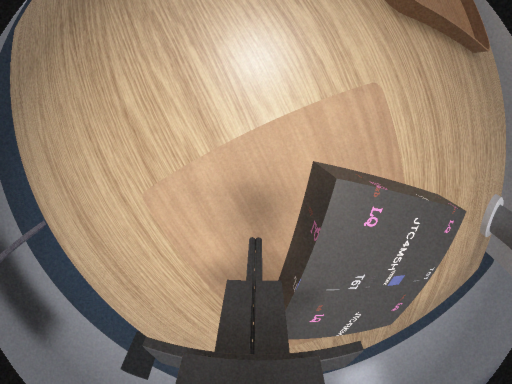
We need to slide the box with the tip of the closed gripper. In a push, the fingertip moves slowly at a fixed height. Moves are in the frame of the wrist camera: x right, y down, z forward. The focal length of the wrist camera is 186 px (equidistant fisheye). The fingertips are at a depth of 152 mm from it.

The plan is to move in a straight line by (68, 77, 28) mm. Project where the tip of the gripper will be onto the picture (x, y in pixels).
(315, 298)

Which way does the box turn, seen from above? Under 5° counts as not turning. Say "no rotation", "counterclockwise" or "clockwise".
counterclockwise
